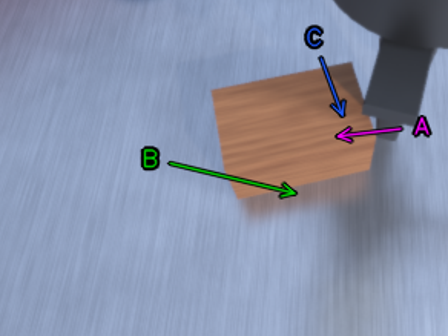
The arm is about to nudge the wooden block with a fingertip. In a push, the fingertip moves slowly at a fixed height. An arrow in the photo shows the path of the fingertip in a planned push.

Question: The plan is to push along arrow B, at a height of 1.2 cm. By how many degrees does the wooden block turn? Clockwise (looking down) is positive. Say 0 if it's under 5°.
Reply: -36
